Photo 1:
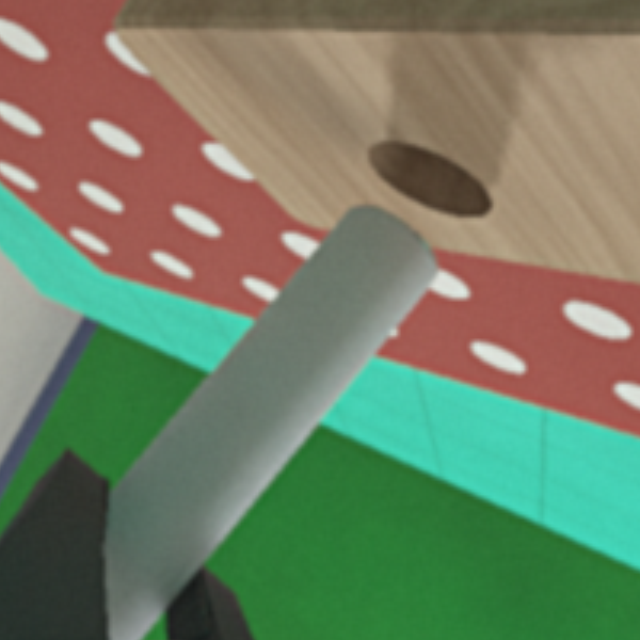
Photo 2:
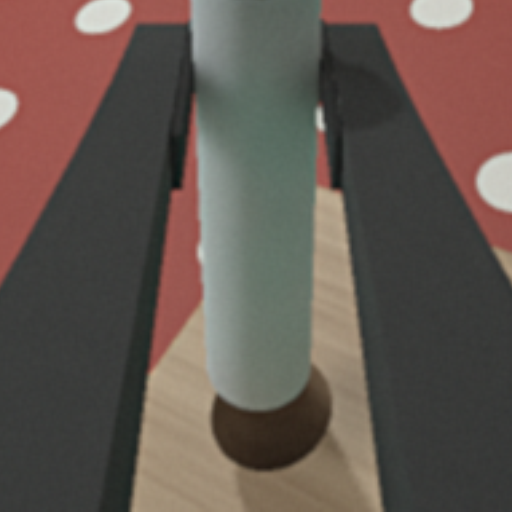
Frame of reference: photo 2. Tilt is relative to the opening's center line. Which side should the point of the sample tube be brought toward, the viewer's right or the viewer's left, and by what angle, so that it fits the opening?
The viewer's right, 10.8°

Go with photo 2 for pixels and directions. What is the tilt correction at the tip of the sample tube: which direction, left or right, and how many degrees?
Right, 10.8°

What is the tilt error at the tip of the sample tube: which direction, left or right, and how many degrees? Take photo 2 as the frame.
Left, 10.8°

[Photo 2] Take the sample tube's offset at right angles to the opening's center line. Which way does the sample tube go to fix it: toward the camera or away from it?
Toward the camera, 1 mm.

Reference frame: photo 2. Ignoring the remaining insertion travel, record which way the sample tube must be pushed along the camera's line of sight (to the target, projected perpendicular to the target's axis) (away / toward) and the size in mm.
Toward, 1 mm

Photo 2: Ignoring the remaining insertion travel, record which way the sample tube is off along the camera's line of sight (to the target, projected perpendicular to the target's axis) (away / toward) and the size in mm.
Away, 1 mm
